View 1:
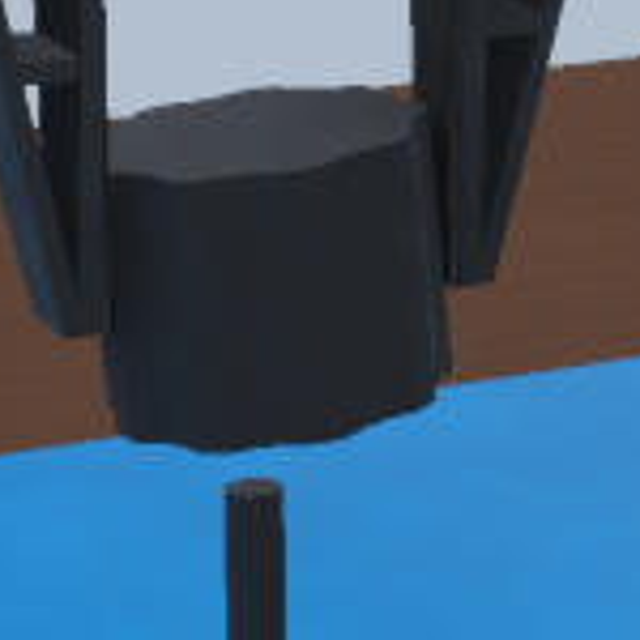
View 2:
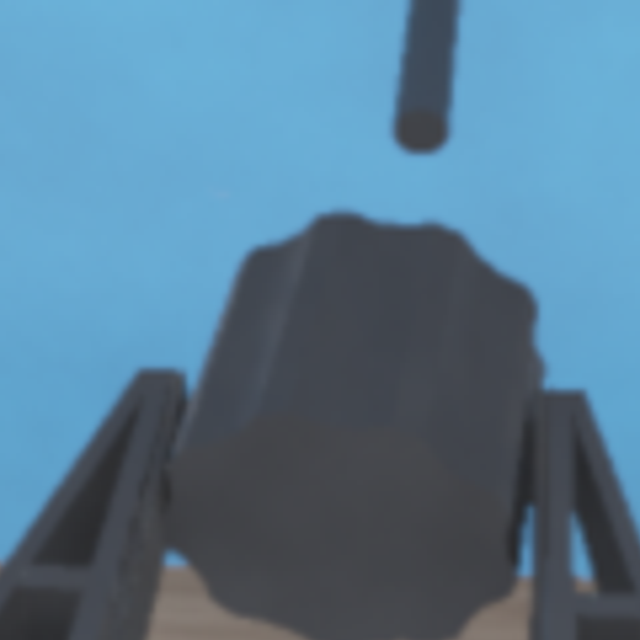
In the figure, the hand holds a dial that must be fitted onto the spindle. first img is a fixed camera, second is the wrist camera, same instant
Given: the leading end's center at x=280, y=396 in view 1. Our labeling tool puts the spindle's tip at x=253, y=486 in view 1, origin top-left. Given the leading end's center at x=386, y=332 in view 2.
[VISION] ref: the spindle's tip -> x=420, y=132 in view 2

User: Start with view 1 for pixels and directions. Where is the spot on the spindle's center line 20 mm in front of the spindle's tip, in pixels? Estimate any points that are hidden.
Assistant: x=249, y=270
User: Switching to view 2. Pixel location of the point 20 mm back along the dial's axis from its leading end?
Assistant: x=345, y=503
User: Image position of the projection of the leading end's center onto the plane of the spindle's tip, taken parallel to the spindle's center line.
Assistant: x=397, y=243
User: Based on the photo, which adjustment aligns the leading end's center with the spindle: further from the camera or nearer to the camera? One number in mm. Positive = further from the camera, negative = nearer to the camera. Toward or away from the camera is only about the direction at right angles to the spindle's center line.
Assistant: -14.0
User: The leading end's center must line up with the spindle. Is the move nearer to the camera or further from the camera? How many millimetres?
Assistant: nearer, 14.0 mm
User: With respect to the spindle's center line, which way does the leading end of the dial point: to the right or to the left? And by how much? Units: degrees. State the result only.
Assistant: right, 5 degrees
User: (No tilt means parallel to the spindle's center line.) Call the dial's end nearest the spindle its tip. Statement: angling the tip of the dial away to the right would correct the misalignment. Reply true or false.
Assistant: false
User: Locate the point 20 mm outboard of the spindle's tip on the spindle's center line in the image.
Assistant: x=404, y=281
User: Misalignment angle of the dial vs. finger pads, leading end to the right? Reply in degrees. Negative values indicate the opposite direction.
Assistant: 5
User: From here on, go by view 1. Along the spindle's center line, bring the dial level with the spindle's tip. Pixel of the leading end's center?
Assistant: x=283, y=532
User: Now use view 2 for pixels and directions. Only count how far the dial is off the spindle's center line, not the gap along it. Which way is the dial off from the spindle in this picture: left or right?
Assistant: left
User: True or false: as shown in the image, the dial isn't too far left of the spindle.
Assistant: False
